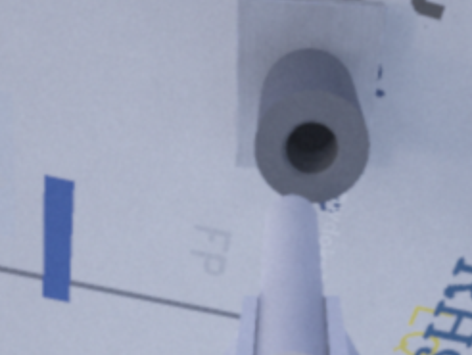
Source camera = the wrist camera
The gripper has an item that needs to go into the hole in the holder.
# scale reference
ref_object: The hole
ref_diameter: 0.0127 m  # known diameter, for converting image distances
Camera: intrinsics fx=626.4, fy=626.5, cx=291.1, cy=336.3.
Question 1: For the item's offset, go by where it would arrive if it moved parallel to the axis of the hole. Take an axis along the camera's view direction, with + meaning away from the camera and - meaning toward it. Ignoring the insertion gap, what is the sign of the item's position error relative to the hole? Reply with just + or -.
+
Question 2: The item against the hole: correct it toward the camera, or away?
toward the camera
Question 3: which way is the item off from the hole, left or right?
left
